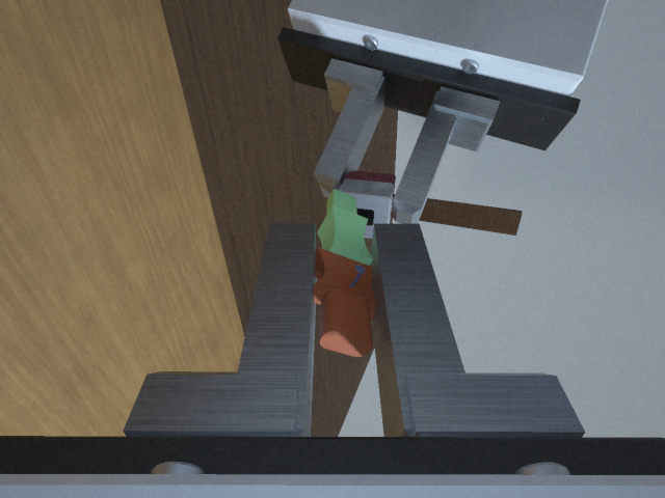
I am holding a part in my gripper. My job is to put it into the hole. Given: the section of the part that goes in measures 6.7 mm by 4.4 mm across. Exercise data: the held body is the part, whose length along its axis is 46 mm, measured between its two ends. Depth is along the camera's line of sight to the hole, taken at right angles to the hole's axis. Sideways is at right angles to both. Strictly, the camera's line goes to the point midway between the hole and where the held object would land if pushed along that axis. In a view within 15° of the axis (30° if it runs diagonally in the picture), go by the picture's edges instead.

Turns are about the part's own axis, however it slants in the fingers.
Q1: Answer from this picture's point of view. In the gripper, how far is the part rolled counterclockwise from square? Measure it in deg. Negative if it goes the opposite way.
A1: -25
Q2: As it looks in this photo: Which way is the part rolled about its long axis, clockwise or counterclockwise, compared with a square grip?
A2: Clockwise
